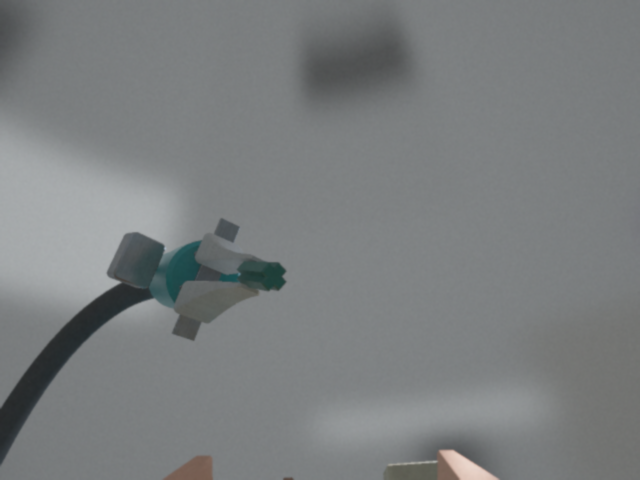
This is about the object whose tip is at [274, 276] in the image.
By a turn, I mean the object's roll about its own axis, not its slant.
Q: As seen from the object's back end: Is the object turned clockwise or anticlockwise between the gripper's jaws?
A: Anticlockwise
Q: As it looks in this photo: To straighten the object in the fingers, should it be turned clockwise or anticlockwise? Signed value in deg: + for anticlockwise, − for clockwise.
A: 22
